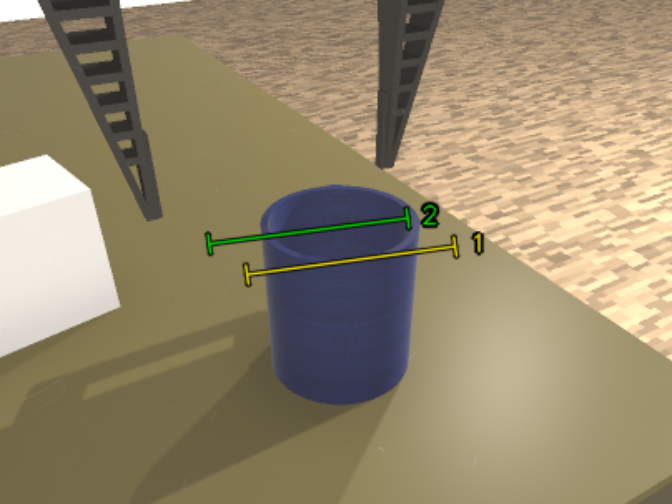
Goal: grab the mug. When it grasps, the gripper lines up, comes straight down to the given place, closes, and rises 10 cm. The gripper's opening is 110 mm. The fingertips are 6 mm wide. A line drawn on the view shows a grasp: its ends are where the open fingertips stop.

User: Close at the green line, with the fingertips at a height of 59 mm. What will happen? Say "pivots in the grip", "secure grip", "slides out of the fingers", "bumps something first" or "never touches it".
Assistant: secure grip
